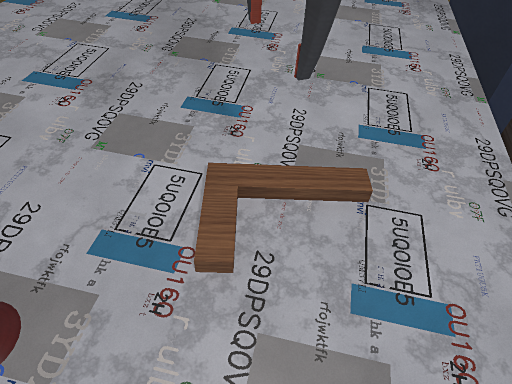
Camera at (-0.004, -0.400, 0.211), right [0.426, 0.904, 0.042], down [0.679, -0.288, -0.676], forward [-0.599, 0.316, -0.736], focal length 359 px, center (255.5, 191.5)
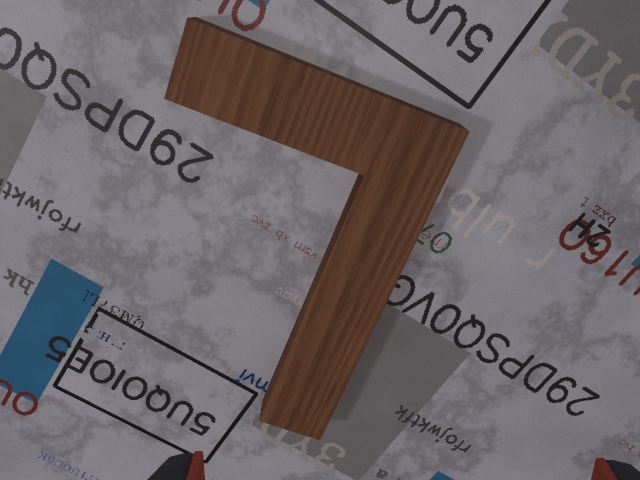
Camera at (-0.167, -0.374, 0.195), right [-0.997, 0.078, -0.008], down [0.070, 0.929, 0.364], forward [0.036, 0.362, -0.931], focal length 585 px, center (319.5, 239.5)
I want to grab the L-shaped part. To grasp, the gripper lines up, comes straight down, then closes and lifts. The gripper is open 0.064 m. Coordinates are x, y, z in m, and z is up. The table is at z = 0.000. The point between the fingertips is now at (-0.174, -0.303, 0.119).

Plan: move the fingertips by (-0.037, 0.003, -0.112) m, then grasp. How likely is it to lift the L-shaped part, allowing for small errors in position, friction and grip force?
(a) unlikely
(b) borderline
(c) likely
a
